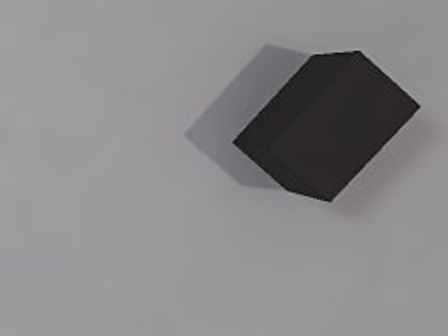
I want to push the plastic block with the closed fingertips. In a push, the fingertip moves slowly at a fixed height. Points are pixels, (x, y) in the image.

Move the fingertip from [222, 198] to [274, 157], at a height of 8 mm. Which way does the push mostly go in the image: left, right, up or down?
right

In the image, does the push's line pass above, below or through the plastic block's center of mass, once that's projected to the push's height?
Through it

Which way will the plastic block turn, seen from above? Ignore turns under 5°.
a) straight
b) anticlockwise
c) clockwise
a
